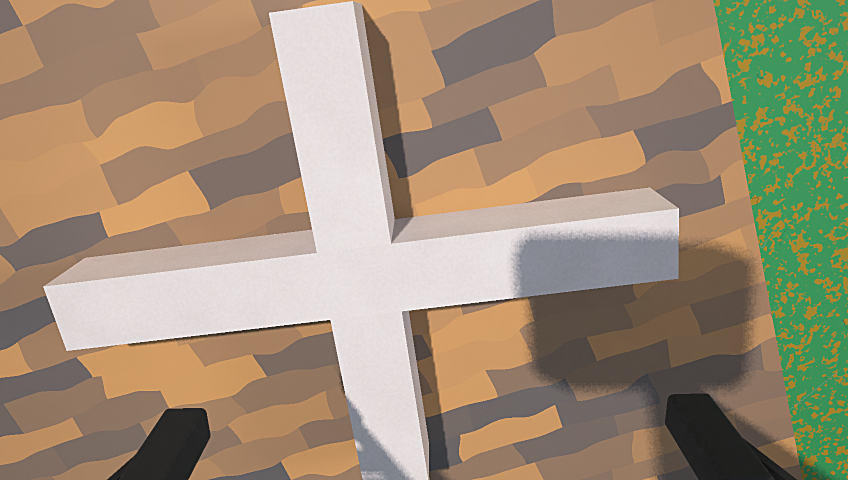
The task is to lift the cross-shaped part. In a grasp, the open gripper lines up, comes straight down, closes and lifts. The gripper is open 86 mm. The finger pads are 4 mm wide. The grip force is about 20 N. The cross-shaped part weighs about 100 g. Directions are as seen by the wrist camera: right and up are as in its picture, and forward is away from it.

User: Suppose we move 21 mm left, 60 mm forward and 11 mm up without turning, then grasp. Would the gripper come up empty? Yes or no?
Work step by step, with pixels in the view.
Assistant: Open fingertips: [210, 323] and [510, 314]
Their height above the table: 10 mm
Way in: a finger hits the cross-shaped part at [192, 331].
Answer: Yes
